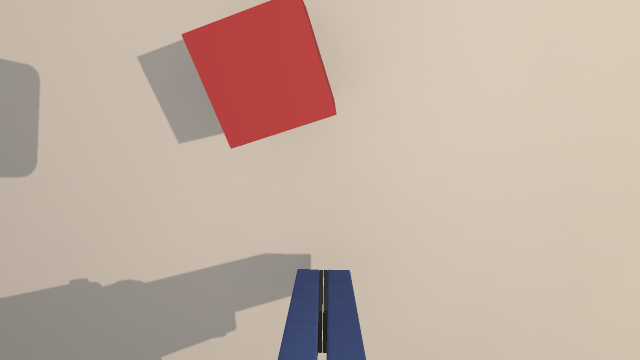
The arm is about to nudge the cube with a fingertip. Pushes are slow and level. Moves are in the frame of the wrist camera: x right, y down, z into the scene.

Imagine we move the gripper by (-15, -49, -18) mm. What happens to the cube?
It slides, and turns clockwise by about 20° (seen from above).

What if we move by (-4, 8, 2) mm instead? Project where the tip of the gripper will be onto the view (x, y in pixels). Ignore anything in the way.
(310, 313)

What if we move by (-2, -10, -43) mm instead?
(311, 313)

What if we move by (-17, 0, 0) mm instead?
(265, 290)
